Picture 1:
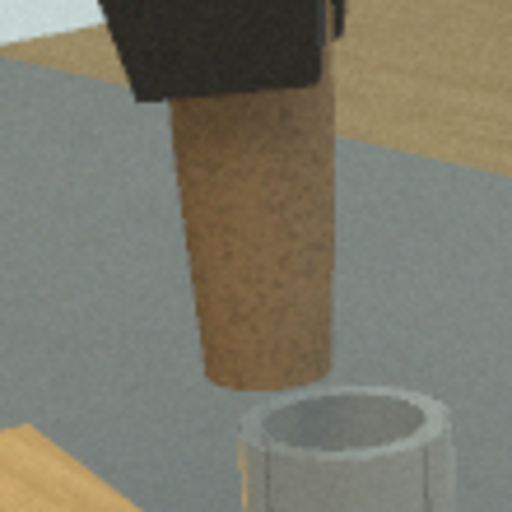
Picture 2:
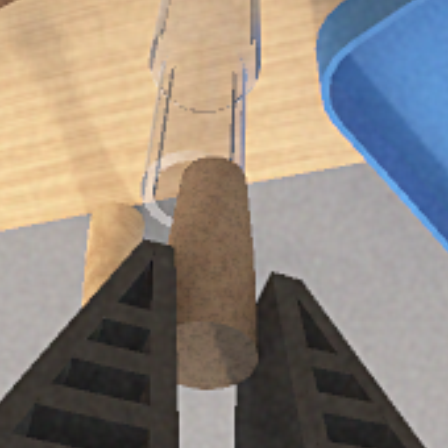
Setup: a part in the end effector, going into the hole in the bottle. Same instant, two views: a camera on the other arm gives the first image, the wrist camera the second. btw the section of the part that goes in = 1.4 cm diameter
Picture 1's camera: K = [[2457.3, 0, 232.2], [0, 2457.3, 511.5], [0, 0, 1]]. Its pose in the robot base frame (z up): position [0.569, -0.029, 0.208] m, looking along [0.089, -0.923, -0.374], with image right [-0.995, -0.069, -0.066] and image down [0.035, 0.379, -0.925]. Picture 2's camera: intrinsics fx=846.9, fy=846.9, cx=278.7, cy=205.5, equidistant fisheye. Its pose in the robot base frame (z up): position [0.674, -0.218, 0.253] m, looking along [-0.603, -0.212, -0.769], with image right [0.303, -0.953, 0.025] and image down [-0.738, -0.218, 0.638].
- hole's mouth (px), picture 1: (344, 421)
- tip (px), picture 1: (268, 370)
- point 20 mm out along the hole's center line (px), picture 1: (332, 203)
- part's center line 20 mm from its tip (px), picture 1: (254, 151)
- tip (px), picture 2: (213, 182)
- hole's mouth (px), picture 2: (192, 192)
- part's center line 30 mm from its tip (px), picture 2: (207, 309)
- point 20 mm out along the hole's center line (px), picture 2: (186, 269)
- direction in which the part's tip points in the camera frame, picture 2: [-0.02, -0.64, 0.77]
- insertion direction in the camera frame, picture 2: [-0.02, -0.64, 0.77]
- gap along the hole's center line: 0.43 cm
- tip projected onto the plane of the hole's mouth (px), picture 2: (214, 168)
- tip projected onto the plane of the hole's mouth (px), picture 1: (271, 415)
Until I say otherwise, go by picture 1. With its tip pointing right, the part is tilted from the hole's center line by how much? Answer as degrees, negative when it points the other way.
0.0
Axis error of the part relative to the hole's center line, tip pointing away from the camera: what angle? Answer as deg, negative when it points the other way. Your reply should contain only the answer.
0.0
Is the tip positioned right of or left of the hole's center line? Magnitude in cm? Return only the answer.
left, 0.65 cm
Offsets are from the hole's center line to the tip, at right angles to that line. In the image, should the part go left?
No
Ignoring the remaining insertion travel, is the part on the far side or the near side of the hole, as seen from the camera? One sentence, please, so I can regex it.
It is on the far side.
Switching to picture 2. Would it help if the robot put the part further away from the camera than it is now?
Yes
